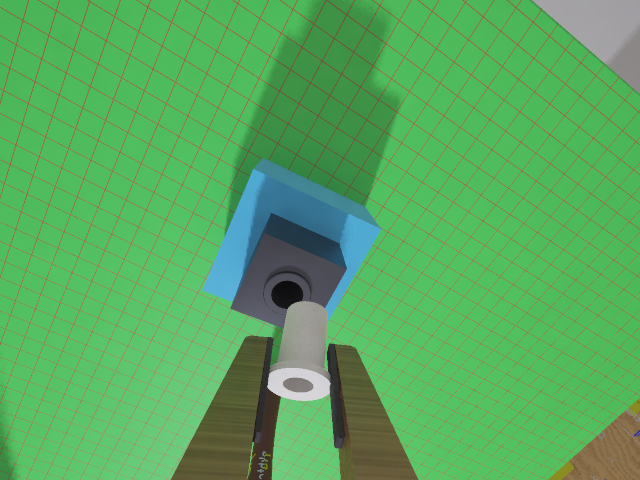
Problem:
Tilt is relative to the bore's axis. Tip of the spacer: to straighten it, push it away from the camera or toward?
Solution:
Away

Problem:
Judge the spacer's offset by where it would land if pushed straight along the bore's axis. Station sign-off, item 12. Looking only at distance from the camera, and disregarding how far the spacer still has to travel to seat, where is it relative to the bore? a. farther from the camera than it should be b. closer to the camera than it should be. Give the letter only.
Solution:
b

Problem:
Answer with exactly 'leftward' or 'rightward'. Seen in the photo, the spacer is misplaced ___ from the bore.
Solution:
rightward

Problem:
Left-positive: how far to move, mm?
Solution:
7.3 mm

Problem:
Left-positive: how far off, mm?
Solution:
-7.3 mm

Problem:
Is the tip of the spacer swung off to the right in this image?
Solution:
Yes.

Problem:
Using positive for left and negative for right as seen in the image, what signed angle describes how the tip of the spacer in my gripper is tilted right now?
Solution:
-6.4°
